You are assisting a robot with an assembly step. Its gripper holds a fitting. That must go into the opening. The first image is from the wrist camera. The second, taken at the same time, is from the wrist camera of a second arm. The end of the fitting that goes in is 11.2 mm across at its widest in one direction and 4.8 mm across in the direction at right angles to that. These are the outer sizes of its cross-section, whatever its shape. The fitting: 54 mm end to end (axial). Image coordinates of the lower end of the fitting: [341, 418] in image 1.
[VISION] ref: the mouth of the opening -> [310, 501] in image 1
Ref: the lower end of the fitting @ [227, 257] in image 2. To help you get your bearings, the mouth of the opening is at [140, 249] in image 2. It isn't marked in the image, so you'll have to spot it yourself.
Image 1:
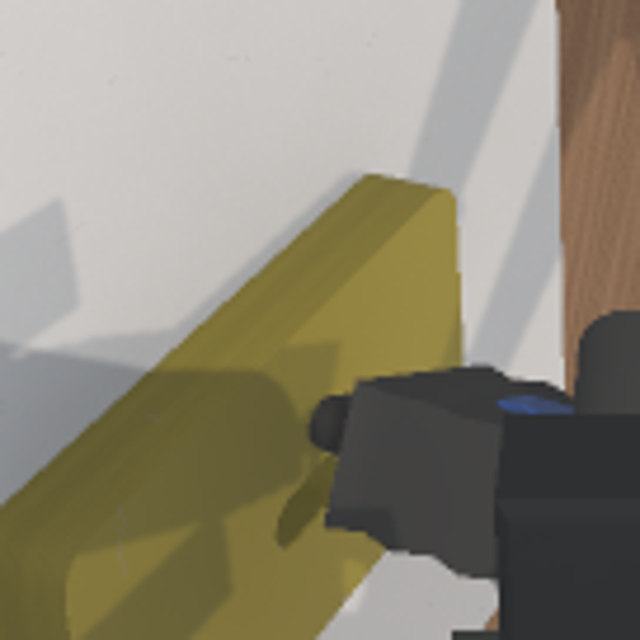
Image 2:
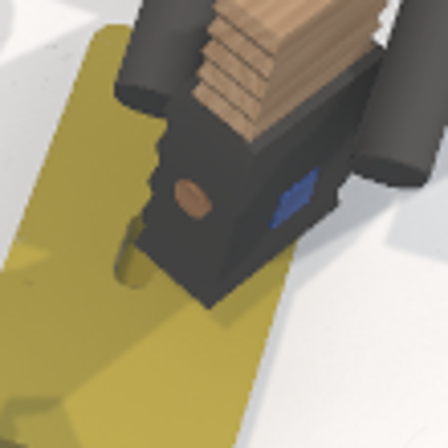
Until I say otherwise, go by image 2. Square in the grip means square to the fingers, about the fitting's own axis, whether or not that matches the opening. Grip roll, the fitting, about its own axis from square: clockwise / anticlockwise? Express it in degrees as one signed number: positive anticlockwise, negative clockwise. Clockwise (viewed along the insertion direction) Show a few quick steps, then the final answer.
Across its leading end, its midline runs from [214, 246] to [240, 268]
Square in the fingers, that would run from [209, 252] to [244, 262]
So it's rolled about 29° clockwise
Answer: -29
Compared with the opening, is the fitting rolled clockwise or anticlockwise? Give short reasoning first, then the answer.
Across its leading end, its midline runs from [214, 246] to [240, 268]
Matched to the opening, that would run from [209, 252] to [244, 262]
So it's rolled about 29° clockwise
Answer: Clockwise
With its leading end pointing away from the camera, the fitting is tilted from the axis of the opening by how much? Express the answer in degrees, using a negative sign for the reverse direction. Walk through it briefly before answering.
If it were straight, the fitting would be seen about 31° from end-on
It's seen about 35° from end-on
Its tail end leans 35 - 31 = 4° further from the camera, so its leading end points nearer to the camera
Answer: -4
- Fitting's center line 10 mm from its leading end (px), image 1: [435, 448]
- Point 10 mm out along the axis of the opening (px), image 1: [403, 527]
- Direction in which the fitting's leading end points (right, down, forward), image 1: [-0.90, -0.21, 0.38]
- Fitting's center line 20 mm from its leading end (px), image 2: [255, 164]
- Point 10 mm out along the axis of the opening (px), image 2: [149, 210]
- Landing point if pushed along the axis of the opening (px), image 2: [222, 273]
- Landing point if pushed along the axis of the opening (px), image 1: [300, 407]
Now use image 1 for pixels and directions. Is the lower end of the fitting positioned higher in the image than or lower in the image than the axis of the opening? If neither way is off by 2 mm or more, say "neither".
Higher
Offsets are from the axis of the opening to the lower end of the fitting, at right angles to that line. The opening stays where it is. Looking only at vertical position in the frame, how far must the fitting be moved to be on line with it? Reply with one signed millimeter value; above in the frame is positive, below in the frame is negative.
-8.0 mm
